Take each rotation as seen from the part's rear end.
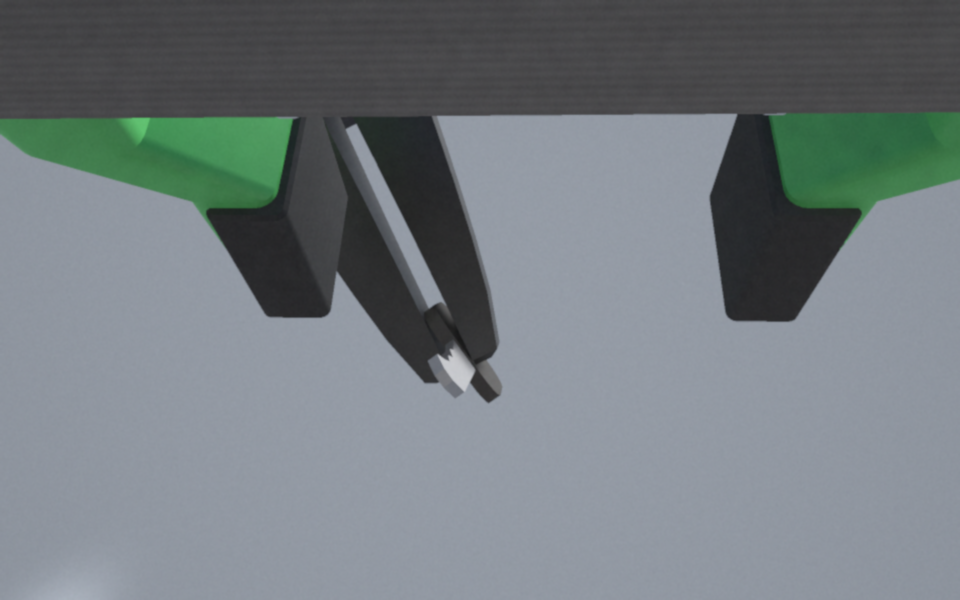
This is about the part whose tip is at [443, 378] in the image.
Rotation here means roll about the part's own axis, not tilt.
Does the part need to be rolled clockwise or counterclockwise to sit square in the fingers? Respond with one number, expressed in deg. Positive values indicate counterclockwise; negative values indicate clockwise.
10
